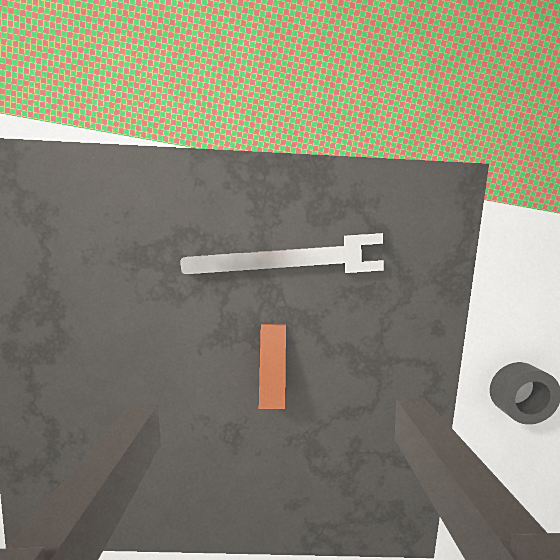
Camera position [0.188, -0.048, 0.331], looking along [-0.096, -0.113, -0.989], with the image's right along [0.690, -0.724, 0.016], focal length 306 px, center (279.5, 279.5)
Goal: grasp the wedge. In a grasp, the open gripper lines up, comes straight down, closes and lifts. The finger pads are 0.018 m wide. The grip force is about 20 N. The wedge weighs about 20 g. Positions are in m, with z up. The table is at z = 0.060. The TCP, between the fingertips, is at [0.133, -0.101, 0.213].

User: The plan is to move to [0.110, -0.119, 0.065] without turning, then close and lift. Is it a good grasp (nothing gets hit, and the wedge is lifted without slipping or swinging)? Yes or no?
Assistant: Yes
